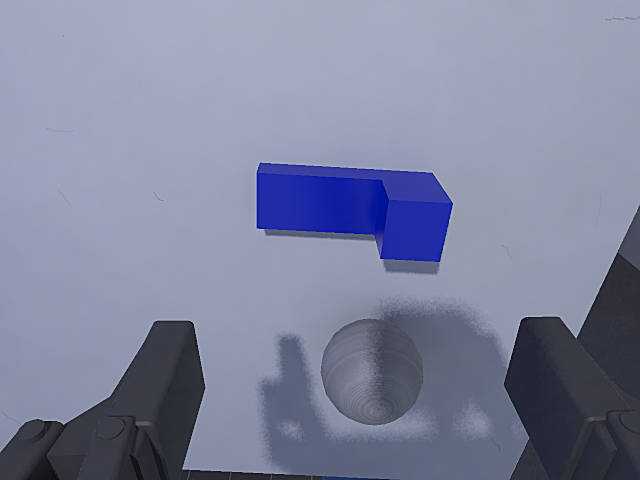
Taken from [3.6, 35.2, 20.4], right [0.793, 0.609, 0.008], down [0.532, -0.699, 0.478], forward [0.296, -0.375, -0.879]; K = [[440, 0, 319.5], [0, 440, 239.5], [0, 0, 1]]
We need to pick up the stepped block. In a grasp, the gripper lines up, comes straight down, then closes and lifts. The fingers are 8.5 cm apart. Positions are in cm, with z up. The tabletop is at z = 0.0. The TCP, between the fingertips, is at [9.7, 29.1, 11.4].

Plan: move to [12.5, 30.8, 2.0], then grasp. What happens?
It's held firmly, and lifts cleanly.
